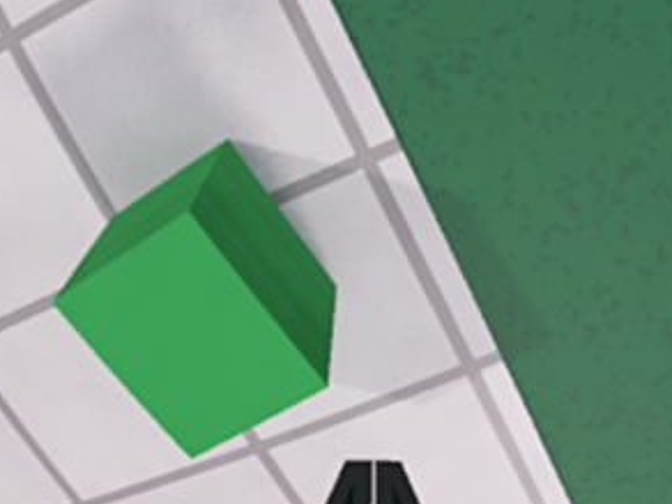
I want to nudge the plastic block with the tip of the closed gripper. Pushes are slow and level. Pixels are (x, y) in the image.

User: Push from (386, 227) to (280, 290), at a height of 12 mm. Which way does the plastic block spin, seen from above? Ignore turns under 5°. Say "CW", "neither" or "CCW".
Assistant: CW

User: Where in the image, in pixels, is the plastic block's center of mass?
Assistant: (207, 294)

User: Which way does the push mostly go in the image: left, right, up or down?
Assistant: left
